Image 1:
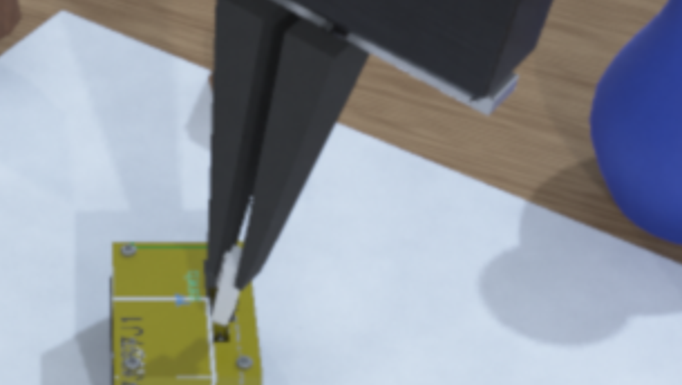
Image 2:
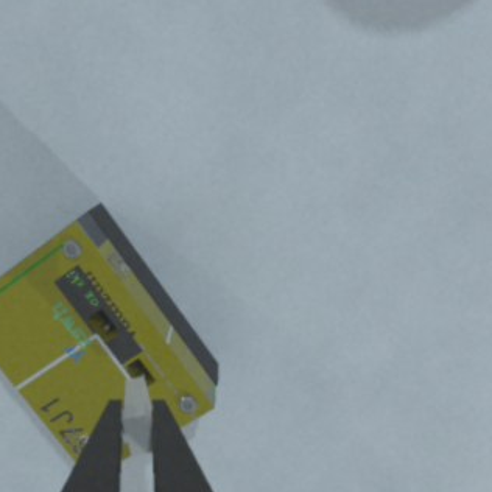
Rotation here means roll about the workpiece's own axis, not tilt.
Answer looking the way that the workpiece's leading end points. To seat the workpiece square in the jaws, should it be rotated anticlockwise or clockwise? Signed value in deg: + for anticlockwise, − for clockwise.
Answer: -14
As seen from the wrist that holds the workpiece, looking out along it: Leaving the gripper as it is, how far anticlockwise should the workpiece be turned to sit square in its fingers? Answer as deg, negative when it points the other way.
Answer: -14
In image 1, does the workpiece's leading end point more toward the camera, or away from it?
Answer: away
